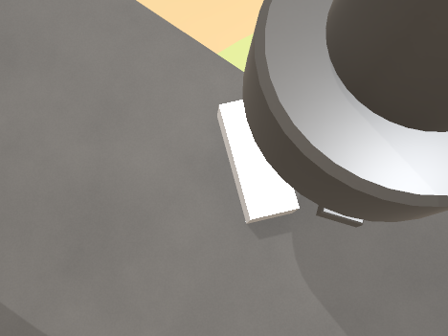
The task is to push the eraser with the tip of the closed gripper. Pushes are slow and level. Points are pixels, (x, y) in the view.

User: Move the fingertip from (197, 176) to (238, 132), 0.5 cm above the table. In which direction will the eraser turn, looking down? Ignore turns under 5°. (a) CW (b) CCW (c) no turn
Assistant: a
